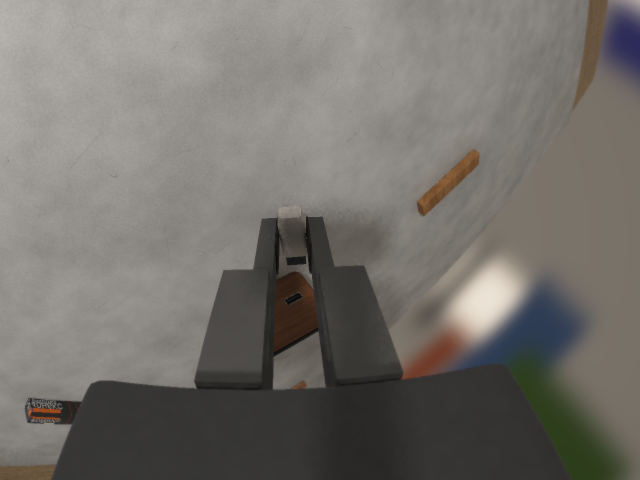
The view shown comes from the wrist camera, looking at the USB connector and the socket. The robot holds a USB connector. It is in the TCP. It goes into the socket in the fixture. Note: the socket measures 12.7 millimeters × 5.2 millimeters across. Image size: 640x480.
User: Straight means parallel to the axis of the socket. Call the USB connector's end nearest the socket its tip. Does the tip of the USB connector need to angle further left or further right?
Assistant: Further left
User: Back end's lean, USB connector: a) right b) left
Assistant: b
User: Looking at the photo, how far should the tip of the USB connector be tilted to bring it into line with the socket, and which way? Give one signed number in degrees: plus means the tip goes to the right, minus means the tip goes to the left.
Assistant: -4°
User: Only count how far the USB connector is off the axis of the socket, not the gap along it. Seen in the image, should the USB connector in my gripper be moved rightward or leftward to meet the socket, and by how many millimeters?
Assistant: Leftward, 2.9 mm
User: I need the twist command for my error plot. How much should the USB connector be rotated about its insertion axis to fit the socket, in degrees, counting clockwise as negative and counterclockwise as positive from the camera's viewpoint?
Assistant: 30°
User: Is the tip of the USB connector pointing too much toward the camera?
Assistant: No
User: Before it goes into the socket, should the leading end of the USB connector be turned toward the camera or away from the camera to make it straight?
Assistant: toward
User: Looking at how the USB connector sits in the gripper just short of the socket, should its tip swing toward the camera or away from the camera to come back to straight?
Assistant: Its tip should swing 2° toward the camera.
